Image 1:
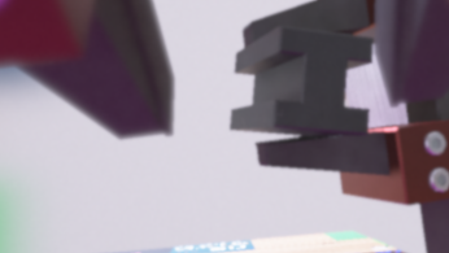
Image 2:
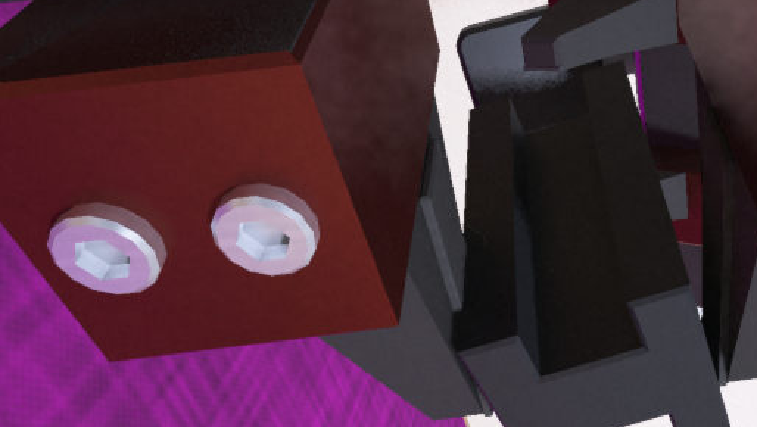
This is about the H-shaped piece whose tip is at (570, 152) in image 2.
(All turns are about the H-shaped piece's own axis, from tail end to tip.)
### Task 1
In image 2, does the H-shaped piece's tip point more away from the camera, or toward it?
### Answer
away
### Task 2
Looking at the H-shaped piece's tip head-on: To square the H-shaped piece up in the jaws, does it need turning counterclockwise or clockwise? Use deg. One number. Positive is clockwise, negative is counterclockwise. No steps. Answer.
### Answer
-12
